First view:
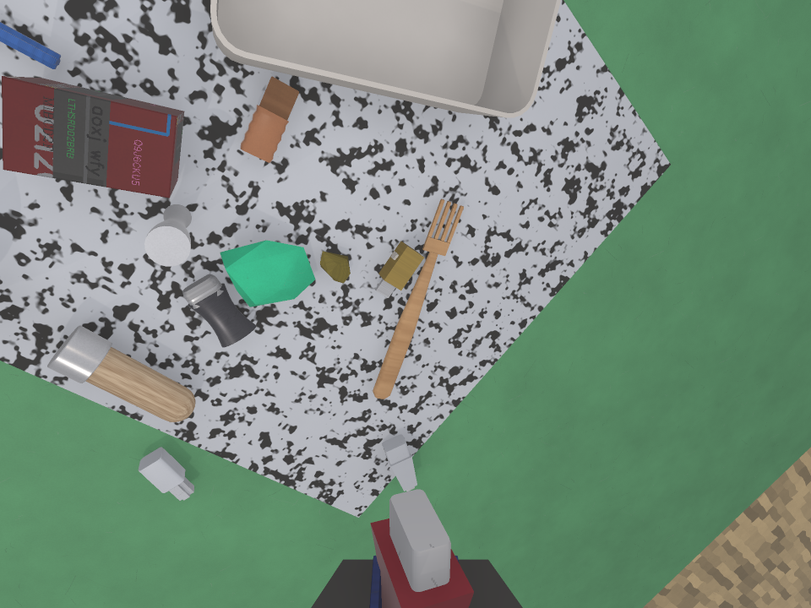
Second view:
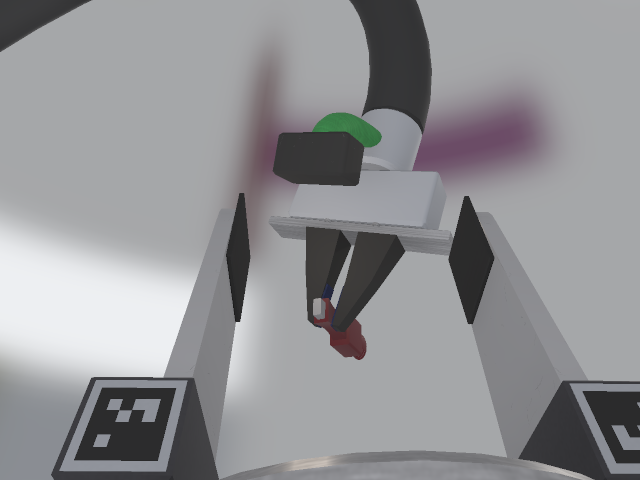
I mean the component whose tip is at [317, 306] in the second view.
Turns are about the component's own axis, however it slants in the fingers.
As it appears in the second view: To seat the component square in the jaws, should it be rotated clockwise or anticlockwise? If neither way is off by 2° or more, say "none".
Clockwise
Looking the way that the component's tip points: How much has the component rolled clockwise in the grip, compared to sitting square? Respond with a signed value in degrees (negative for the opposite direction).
18.8
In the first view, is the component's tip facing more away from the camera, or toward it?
Toward
